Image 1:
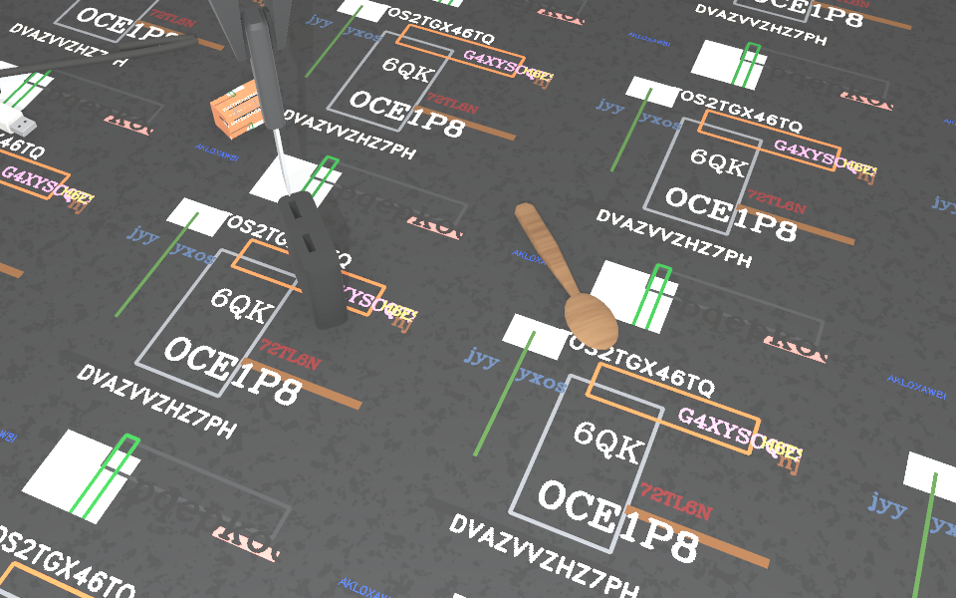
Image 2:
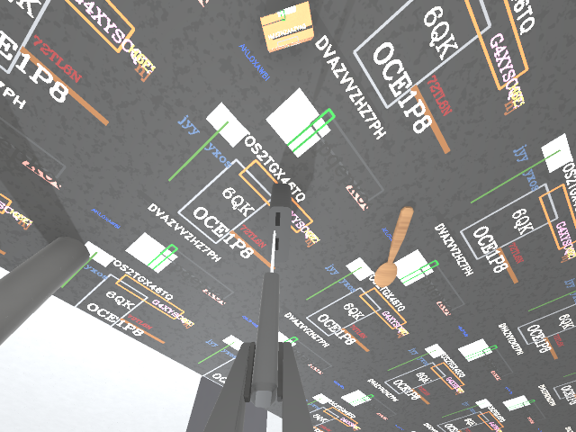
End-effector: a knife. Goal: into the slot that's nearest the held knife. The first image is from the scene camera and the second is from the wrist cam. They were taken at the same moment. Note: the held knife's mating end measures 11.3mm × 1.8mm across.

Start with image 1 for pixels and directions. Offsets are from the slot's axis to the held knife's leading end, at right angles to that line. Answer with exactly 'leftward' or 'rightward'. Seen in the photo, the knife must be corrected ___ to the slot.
rightward
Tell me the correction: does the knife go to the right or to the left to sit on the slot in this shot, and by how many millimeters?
To the right, 2 millimeters
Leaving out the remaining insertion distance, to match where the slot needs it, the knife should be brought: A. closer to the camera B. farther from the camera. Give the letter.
B
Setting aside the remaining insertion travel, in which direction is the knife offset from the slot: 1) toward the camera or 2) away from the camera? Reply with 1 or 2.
1
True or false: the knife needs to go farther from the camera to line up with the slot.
True
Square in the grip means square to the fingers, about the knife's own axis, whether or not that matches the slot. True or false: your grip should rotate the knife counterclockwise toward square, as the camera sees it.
True
